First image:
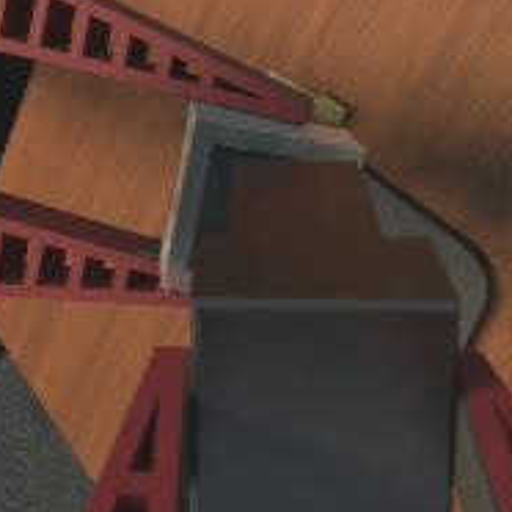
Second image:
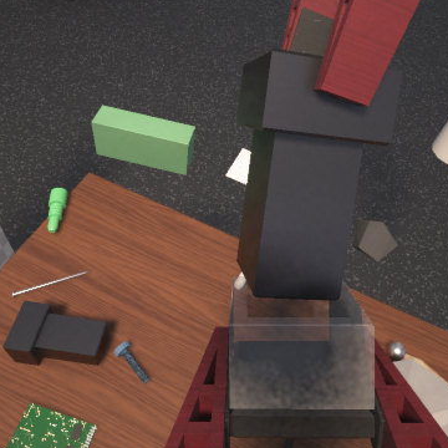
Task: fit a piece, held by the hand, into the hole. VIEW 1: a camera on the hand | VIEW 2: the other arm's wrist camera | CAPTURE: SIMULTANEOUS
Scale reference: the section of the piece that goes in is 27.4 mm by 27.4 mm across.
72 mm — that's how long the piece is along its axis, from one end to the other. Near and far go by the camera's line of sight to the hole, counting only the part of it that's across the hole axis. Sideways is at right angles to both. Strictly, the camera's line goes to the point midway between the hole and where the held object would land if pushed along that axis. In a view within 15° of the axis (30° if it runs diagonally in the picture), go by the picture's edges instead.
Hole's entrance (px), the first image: x=263, y=219
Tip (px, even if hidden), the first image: x=292, y=217
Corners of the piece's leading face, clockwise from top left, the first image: x=236, y=163, x=350, y=163, x=348, y=270, x=236, y=269
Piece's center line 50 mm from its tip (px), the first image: x=311, y=342
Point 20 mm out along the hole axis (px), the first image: x=274, y=249
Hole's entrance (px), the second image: x=292, y=296
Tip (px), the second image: x=283, y=281
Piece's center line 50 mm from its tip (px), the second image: x=304, y=133
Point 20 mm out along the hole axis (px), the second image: x=292, y=234
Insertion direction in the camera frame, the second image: [0.01, 1.00, 0.03]
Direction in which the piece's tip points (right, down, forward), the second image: [-0.13, 0.99, 0.08]
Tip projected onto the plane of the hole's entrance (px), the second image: x=283, y=289
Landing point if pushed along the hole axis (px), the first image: x=291, y=213
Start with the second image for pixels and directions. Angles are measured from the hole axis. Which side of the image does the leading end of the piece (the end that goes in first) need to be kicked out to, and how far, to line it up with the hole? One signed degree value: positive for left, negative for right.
-8°
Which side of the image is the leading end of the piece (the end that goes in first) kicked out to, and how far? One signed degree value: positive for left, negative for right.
8°
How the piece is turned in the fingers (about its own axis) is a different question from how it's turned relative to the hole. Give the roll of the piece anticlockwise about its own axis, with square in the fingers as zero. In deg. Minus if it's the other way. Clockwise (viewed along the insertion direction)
0
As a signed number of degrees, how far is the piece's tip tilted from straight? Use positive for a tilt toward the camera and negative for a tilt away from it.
-2°
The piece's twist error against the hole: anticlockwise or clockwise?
The twist error is anticlockwise.
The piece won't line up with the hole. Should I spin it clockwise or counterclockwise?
Spin it 12° clockwise.
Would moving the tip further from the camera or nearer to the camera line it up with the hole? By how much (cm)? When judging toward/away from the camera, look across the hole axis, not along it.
Nearer, 0.56 cm
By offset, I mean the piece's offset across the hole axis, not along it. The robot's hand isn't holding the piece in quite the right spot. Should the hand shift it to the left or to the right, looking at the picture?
It should shift it to the right.
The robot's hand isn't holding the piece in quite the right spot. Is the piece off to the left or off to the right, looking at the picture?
It's off to the left.
